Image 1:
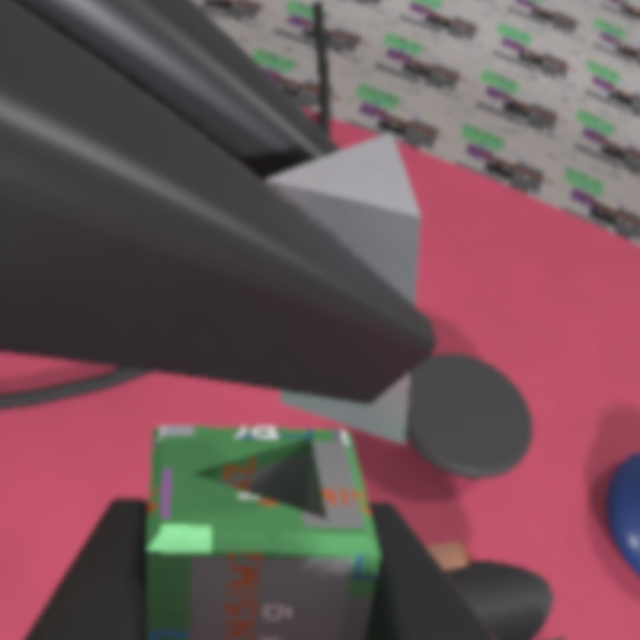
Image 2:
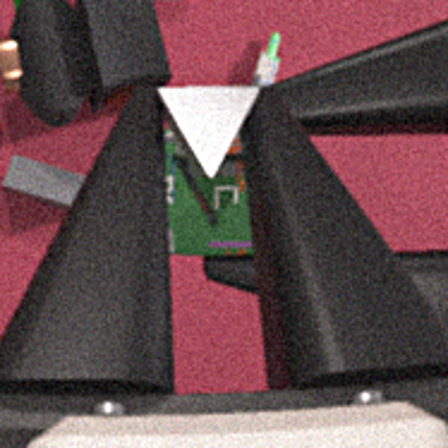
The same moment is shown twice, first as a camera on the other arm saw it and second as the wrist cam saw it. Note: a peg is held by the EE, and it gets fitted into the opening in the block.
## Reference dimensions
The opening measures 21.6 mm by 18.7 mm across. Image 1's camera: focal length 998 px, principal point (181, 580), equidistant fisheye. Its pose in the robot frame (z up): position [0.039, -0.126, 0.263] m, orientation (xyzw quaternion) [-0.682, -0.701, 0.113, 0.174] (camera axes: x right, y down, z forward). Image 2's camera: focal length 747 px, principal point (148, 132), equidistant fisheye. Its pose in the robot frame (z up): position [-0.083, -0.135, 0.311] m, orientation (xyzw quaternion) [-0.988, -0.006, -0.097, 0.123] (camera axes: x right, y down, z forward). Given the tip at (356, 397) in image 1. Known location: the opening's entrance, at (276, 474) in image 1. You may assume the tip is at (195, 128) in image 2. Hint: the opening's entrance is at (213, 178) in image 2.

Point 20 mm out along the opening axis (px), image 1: (286, 352)
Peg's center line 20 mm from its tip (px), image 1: (358, 287)
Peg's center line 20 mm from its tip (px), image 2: (202, 122)
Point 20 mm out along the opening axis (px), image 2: (197, 169)
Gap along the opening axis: 12.3 mm
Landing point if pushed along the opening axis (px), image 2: (205, 136)
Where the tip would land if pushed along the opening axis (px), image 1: (346, 469)
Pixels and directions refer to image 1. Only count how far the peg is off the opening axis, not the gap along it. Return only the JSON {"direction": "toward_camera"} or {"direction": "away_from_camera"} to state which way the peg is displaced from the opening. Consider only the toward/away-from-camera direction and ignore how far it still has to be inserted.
{"direction": "away_from_camera"}
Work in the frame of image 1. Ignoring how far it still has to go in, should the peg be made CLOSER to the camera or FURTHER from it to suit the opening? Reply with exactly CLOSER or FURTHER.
CLOSER
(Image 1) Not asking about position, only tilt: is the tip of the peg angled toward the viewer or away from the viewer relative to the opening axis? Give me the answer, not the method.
Away
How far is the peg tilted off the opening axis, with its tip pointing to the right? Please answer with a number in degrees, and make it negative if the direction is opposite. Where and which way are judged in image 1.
4.6
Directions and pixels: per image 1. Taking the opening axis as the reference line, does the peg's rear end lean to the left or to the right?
Left
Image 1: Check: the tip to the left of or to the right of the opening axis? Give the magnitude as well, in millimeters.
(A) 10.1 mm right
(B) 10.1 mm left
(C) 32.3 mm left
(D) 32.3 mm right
A
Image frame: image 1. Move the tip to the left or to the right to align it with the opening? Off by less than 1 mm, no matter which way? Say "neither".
Left
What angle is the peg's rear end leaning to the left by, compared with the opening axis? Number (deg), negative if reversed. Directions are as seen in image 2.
-15.3
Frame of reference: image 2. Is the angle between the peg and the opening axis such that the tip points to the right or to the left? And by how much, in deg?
15.3° left
